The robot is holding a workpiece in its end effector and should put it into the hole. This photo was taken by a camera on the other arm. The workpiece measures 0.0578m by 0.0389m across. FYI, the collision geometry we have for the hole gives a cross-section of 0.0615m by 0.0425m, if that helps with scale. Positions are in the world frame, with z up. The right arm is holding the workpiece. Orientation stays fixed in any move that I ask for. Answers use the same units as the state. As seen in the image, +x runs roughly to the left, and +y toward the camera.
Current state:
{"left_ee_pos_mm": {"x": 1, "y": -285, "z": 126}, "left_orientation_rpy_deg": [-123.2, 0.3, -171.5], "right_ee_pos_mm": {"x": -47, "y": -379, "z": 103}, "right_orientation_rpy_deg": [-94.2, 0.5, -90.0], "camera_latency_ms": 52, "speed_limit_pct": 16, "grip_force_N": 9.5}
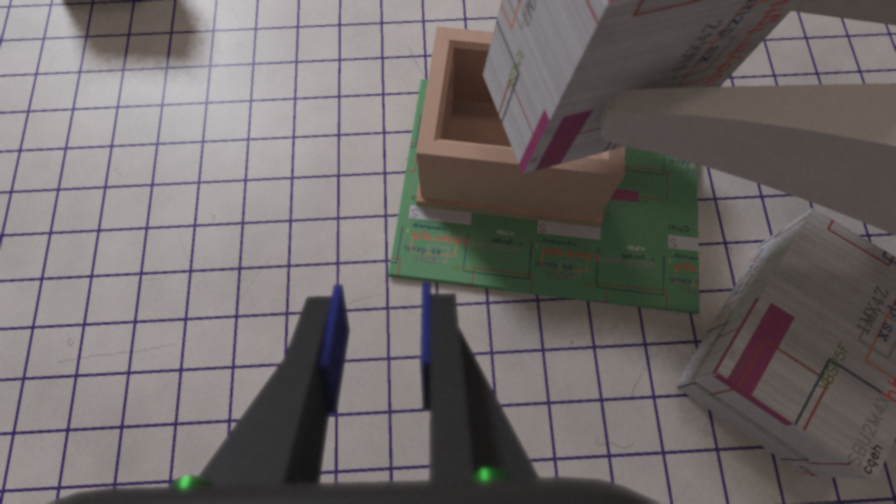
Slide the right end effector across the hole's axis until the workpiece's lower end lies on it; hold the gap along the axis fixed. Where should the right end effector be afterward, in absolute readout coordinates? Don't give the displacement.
{"x": -30, "y": -394, "z": 103}

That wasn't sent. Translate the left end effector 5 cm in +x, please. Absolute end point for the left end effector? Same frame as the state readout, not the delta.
{"x": 51, "y": -285, "z": 126}
